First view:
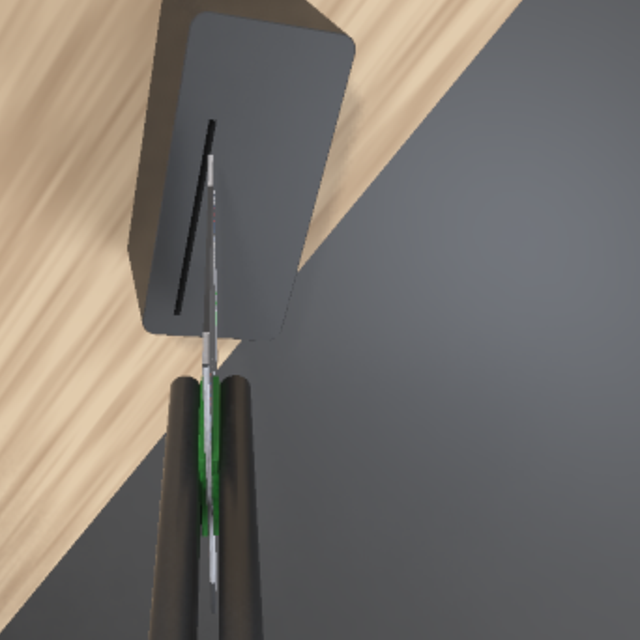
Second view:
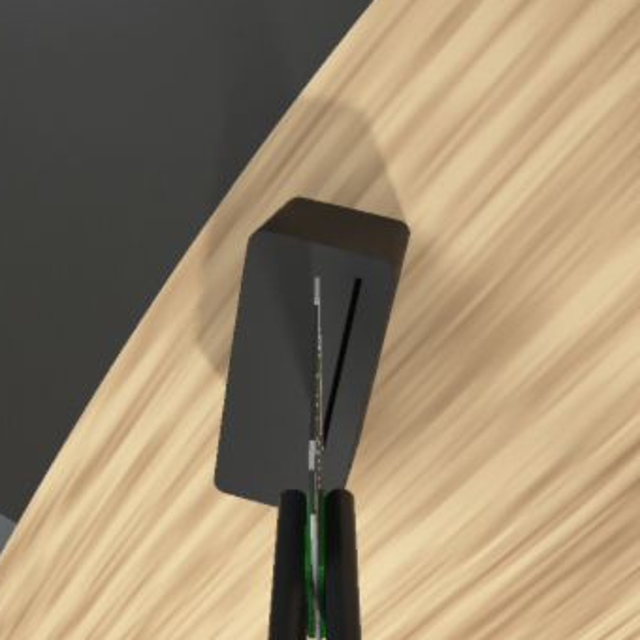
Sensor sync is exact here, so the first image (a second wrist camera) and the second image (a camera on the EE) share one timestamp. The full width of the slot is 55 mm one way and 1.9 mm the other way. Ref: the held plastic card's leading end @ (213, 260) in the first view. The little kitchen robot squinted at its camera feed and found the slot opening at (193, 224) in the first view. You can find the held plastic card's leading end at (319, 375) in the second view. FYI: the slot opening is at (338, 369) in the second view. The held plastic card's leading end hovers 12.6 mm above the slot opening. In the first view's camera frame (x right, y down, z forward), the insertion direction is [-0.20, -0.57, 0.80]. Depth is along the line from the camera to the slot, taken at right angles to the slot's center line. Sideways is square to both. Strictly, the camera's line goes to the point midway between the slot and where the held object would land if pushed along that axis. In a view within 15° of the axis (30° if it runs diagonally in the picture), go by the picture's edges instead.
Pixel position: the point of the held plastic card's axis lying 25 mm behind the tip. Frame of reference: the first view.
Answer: (212, 311)
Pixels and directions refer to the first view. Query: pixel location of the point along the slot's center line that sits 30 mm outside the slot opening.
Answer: (214, 282)
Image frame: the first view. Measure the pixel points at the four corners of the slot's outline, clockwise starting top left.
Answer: (208, 121), (216, 122), (180, 314), (173, 313)
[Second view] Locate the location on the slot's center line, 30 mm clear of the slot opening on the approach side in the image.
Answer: (317, 420)
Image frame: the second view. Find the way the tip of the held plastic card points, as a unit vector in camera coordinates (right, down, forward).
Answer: [-0.01, -0.55, 0.83]
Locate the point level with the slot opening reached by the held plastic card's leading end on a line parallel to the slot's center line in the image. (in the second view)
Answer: (328, 356)
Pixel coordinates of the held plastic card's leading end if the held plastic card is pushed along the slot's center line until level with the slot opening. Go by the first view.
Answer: (204, 237)
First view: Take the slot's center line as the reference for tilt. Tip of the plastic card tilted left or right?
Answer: Right
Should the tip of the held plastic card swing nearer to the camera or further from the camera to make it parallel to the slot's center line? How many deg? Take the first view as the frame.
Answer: 5° nearer
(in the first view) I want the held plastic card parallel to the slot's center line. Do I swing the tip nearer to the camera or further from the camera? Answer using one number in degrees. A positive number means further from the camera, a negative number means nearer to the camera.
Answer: -5
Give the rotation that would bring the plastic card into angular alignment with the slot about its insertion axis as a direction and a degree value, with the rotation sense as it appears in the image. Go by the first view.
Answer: clockwise 12 deg
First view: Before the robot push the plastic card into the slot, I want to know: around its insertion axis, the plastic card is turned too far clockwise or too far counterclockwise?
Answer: Too far counterclockwise
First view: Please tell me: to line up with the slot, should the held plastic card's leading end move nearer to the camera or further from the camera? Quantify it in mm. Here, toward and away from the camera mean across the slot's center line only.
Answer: 5 mm nearer
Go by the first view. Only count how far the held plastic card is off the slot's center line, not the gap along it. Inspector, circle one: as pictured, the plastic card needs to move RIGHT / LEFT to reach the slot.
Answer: Left
